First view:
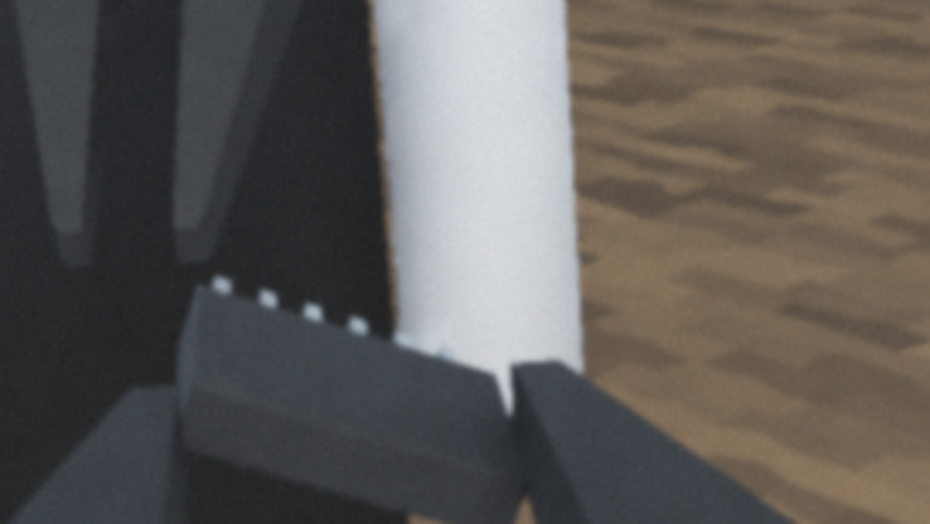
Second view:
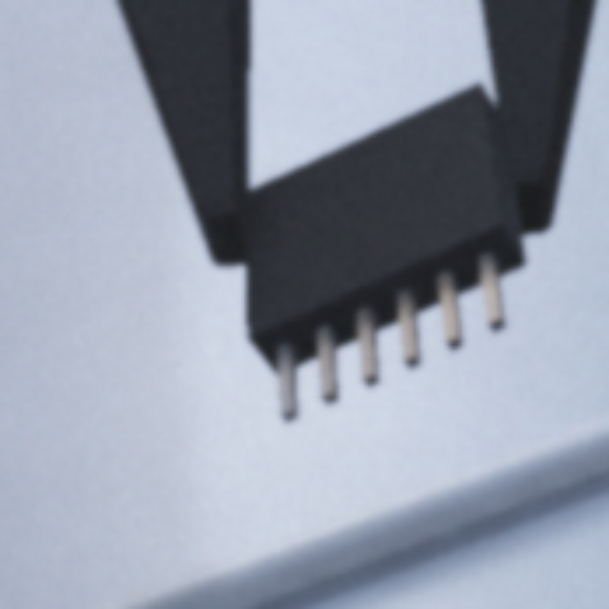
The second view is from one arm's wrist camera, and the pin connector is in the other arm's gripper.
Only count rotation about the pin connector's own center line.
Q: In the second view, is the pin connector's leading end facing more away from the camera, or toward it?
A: toward
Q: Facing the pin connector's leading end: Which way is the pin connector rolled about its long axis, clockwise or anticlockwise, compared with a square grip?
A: anticlockwise
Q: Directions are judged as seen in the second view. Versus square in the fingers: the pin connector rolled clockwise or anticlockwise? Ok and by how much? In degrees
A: 22 deg anticlockwise
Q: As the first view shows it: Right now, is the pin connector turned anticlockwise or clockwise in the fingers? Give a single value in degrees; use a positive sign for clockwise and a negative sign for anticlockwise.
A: 22
